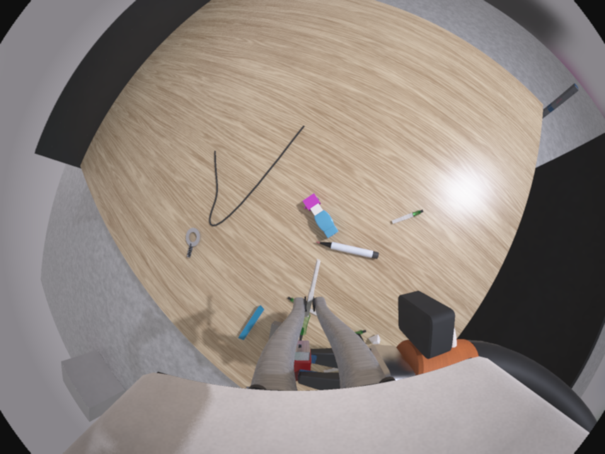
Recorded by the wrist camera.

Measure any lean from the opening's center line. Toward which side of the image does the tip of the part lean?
Left

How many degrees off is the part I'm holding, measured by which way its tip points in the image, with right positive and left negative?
-9°
